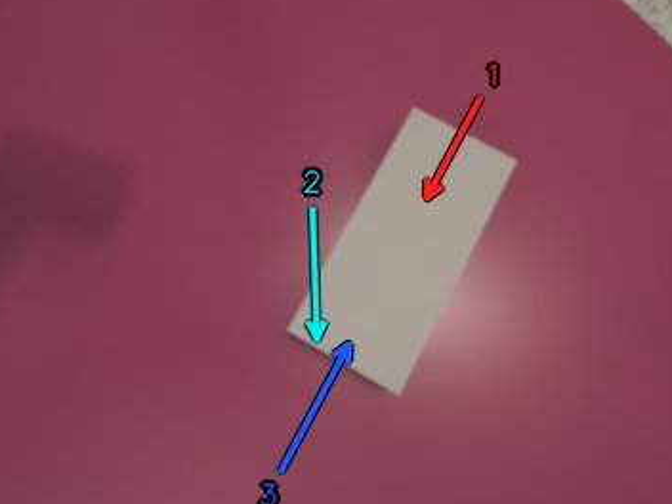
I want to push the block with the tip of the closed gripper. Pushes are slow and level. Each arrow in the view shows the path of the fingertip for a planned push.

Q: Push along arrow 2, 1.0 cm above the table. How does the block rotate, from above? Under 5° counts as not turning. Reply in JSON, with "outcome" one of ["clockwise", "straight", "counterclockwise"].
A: {"outcome": "counterclockwise"}
